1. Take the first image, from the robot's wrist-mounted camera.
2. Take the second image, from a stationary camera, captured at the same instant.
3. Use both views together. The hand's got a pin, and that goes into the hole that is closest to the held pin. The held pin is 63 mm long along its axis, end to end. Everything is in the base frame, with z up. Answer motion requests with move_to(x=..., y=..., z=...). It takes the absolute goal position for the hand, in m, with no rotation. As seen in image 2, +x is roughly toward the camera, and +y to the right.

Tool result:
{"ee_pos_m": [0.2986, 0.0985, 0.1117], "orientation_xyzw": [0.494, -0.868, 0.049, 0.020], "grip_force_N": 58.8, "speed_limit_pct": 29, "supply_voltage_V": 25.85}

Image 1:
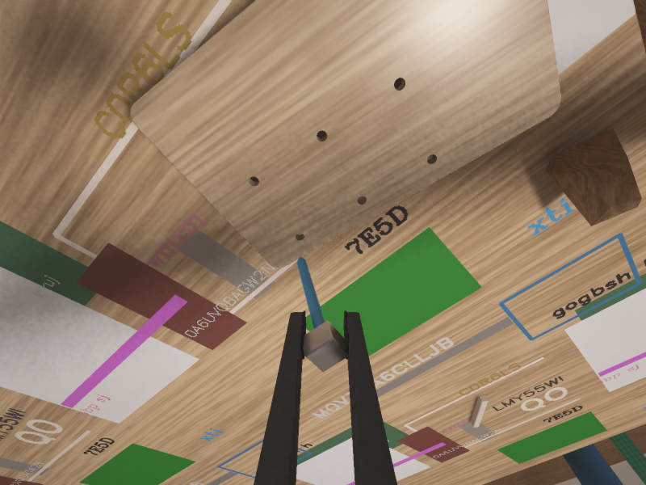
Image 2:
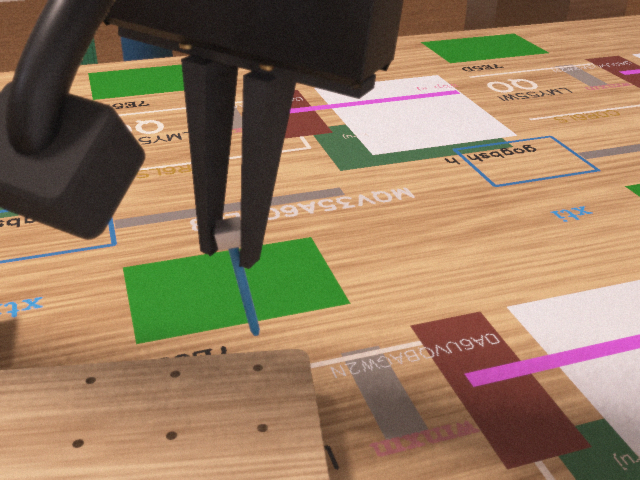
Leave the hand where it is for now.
move_to(x=0.2986, y=0.0985, z=0.1117)
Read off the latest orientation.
[0.494, -0.868, 0.049, 0.020]
